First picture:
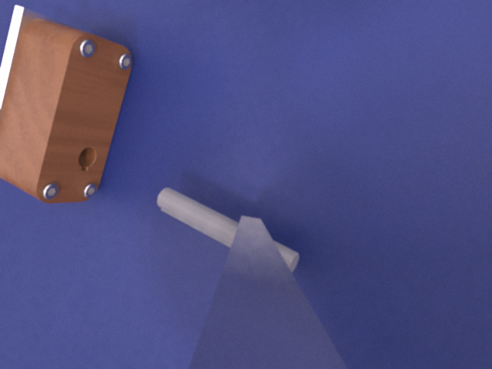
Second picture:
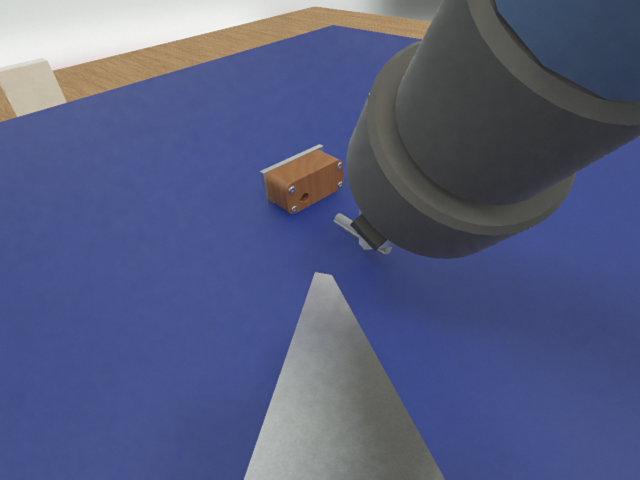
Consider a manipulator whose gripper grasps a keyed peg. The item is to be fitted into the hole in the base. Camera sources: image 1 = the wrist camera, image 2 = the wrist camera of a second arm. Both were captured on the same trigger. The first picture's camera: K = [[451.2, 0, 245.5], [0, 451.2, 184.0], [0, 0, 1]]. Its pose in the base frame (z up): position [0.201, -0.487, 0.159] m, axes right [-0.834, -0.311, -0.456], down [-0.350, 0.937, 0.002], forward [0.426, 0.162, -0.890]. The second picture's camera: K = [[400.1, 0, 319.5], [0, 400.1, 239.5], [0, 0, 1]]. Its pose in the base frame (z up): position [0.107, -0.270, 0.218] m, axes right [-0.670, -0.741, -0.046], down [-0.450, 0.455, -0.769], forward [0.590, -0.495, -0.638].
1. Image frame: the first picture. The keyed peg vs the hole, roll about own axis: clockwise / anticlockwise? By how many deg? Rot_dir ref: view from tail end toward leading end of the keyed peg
Anticlockwise, 16 deg

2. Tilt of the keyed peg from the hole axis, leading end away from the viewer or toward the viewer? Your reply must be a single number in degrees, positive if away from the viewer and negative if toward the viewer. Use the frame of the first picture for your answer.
-1

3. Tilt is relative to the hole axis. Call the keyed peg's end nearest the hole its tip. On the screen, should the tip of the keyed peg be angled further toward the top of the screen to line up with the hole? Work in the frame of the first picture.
No

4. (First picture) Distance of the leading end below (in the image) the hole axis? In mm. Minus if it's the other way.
1
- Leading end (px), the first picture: x=163, y=196
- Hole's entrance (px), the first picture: x=87, y=157
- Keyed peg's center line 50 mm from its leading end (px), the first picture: x=282, y=258
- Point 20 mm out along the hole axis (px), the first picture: x=123, y=174
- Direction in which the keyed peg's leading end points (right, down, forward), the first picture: [-0.83, -0.38, 0.42]
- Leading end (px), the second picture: x=337, y=217
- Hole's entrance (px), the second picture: x=305, y=197
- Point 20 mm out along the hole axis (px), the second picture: x=320, y=207
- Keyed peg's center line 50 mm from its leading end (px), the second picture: x=384, y=247
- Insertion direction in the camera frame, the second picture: [-0.67, -0.45, 0.59]
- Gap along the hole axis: 41 mm
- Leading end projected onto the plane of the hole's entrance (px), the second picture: x=304, y=197
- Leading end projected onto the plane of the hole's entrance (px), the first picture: x=85, y=159

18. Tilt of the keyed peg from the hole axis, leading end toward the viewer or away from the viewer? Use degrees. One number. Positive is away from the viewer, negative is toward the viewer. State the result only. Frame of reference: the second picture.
1
